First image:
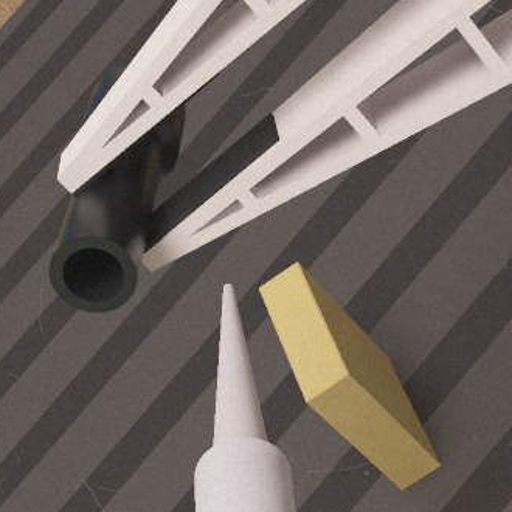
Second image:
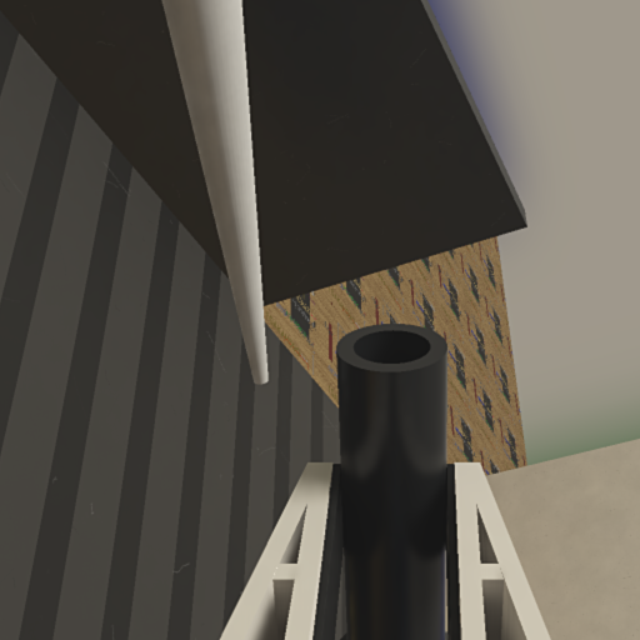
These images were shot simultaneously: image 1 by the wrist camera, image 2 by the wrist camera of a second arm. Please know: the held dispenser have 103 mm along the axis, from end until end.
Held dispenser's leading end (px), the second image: (261, 380)
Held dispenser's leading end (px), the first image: (228, 288)
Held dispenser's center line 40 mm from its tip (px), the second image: (208, 37)
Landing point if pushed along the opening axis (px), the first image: (229, 276)
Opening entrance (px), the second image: (392, 346)
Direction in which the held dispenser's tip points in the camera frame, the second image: [0.06, 0.89, 0.45]
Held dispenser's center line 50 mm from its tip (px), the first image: (242, 474)
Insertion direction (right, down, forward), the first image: [-0.01, -0.54, 0.84]
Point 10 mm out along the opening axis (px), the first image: (85, 305)
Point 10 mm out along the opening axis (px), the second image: (391, 277)
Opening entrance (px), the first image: (93, 275)
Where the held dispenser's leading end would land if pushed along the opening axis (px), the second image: (263, 411)
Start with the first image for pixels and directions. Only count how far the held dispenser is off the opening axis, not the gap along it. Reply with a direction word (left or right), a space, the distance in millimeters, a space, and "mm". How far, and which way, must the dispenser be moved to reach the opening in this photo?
left 22.5 mm
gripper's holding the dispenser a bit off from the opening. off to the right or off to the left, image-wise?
to the right
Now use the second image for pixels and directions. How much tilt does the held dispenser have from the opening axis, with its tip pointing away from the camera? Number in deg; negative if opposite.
3
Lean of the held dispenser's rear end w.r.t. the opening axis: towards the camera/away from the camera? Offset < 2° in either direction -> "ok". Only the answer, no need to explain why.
Towards
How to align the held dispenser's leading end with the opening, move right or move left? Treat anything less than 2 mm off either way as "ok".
Right
